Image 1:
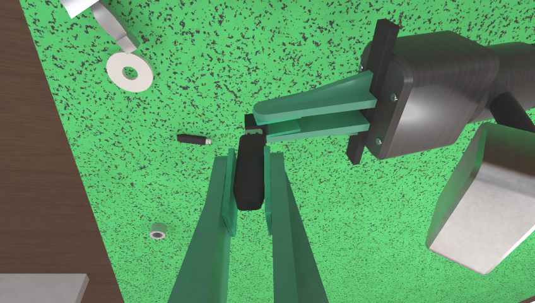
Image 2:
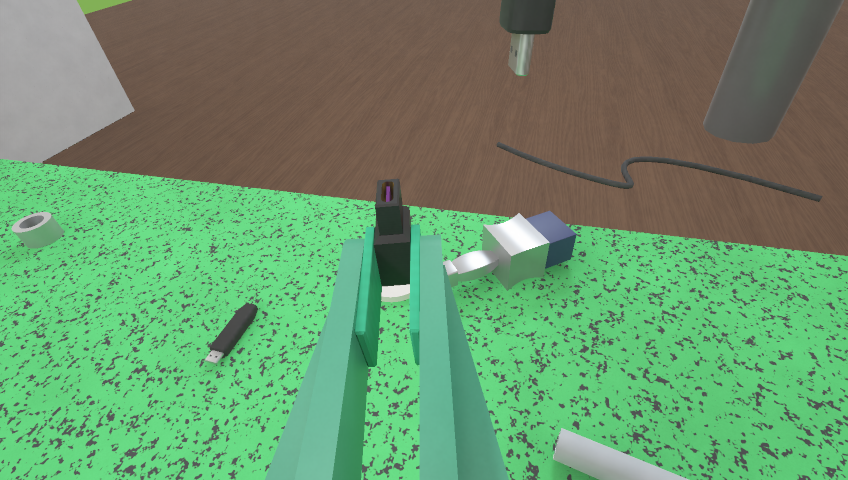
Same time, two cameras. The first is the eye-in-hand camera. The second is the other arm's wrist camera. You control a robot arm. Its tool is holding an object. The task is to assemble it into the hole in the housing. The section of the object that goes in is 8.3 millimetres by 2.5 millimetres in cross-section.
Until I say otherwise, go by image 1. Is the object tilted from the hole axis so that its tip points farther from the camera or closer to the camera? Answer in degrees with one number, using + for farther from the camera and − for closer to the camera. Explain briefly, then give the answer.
If it were straight, the object would be seen about 39° from end-on
It's seen about 35° from end-on
Its back end leans 39 - 35 = 4° closer to the camera, so its tip points farther from the camera
Final answer: 4
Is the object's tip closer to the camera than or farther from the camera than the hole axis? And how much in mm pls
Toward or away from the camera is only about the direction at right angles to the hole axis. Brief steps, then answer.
Image 1: tip at (253, 131), hole at (257, 141)
Image 2: tip at (517, 70), hole at (387, 191)
Let g be the gap along the axis, d the offset away from image 1's camera, and s the offset to the right in image 1
s ≈ -1.8 mm
In image 1 it looks -4.6 mm out along the axis: 0.66 g + 0.75 d + 0.01 s = -4.6
In image 2 it looks 27.3 mm across the axis (right is positive): -0.99 d - 0.17 s = 27.3
Solving: g = 24.0 mm, d = -27.3 mm
Final answer: Closer, 27.3 mm
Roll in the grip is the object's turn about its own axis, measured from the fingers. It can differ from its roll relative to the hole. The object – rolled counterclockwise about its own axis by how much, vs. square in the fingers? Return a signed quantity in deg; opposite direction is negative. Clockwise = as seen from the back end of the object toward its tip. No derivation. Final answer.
1
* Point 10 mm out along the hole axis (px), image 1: (258, 153)
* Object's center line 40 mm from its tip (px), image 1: (249, 199)
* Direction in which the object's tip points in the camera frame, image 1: [0.00, -0.63, 0.77]
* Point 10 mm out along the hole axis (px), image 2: (381, 150)
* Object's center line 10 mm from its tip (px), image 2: (526, 9)
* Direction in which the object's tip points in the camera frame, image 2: [-0.01, 0.81, 0.58]
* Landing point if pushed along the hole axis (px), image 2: (510, 181)
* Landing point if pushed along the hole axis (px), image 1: (252, 102)
